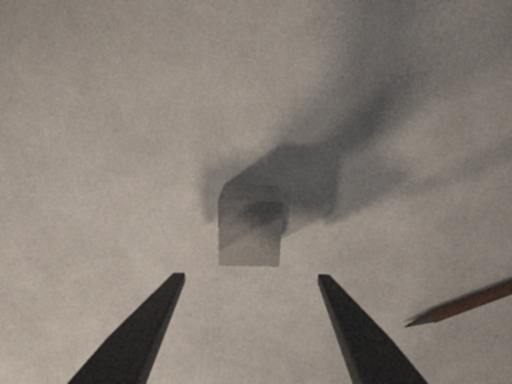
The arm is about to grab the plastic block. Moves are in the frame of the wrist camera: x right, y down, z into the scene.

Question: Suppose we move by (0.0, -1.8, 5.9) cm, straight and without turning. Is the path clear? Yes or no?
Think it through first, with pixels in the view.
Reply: Path of the gripper's tip: (251, 277) to (252, 233)
Height above the table: 5.2 cm to -1.0 cm
After 5.3 cm, a finger hits the table at (304, 236).
Answer: No

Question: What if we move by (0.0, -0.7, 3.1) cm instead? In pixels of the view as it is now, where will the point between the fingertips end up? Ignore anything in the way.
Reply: (252, 255)

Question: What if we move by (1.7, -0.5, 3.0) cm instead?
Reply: (275, 257)

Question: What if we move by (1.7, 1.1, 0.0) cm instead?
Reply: (279, 294)

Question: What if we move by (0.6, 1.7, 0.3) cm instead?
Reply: (261, 303)

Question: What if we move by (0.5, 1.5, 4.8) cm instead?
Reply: (259, 277)

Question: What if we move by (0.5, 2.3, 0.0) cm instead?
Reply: (259, 314)
